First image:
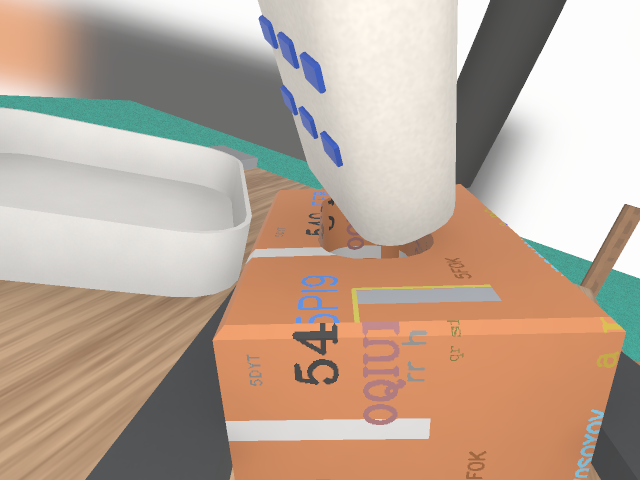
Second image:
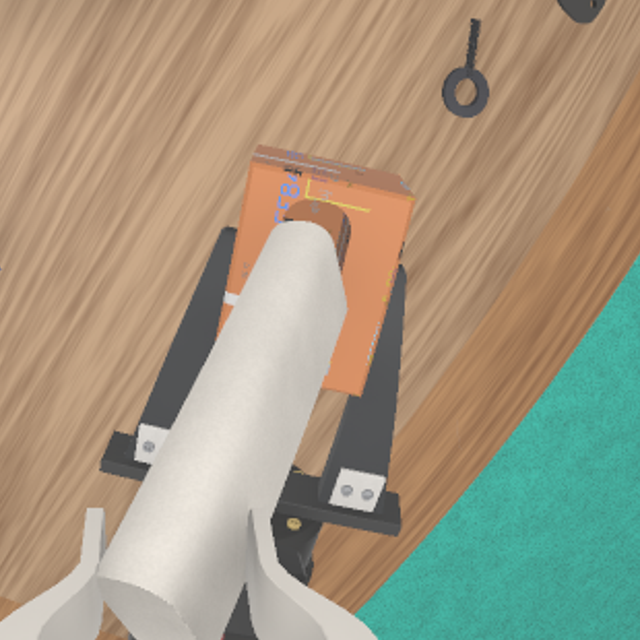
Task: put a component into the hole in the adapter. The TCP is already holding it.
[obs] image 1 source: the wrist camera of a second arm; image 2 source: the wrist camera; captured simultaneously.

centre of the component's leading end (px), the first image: (373, 178)
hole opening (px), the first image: (370, 219)
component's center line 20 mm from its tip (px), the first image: (357, 83)
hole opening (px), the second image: (308, 264)
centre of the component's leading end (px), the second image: (309, 274)
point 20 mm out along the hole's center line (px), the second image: (308, 286)
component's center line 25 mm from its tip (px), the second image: (284, 335)
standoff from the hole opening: 8.5 mm
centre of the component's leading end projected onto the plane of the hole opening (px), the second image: (309, 265)
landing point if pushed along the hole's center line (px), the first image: (372, 219)

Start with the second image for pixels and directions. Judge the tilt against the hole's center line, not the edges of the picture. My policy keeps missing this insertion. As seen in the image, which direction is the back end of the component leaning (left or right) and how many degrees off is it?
Left, 16 degrees

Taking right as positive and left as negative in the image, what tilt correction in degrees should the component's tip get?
-16°

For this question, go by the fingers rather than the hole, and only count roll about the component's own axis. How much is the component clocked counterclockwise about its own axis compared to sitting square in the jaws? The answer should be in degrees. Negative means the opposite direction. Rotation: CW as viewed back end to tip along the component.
21

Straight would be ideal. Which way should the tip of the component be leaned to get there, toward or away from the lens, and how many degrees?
Away from the lens, 23°

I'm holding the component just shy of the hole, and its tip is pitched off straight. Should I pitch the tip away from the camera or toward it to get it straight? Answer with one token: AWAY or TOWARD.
AWAY

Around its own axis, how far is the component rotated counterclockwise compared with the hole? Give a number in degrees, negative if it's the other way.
21

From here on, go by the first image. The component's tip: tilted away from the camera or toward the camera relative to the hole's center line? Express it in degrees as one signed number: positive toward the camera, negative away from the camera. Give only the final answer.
-26

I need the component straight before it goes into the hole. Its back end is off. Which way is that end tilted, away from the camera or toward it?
Toward the camera.

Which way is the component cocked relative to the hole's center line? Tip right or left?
right

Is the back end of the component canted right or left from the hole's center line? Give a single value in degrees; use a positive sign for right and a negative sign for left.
-8
